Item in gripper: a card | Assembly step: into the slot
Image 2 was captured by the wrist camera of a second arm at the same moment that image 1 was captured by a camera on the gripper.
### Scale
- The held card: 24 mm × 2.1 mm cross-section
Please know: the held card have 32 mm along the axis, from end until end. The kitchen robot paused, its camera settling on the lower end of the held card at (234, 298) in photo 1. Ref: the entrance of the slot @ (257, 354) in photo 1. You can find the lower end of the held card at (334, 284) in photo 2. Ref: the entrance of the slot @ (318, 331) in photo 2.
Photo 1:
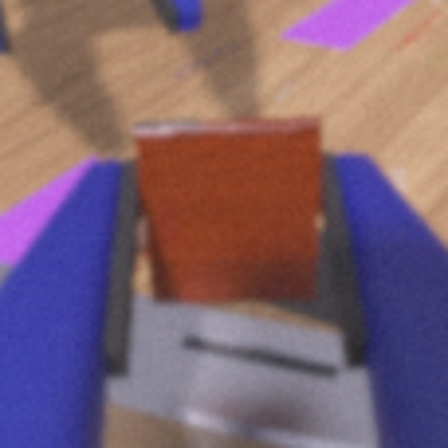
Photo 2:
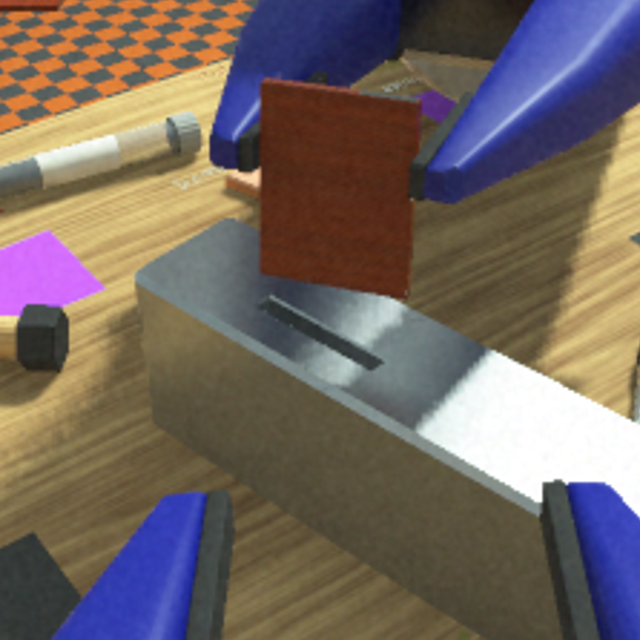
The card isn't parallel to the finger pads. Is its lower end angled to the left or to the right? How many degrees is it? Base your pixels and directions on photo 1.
0.0 degrees
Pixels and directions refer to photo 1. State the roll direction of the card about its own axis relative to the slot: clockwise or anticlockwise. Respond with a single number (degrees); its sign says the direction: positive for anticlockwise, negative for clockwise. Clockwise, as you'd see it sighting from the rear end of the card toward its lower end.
+22.5
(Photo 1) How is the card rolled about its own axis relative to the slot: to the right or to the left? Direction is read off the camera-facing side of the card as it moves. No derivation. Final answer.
Right
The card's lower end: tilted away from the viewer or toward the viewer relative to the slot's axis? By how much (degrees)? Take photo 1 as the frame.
8.1 degrees away
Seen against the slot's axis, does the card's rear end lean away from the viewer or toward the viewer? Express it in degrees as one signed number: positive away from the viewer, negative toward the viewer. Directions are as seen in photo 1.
-8.1
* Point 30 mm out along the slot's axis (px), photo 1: (248, 190)
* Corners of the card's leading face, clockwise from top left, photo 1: (153, 296), (314, 290), (315, 300), (152, 306)
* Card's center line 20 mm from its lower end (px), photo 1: (230, 195)
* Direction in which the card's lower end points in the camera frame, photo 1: [0.00, 0.87, 0.50]
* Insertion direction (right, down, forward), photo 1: [0.03, 0.93, 0.37]
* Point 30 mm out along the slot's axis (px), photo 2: (317, 172)
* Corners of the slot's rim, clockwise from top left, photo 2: (255, 305), (269, 296), (384, 359), (371, 369)
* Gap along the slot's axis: 10.7 mm
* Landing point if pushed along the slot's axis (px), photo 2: (334, 338)
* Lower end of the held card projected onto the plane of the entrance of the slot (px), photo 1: (237, 352)
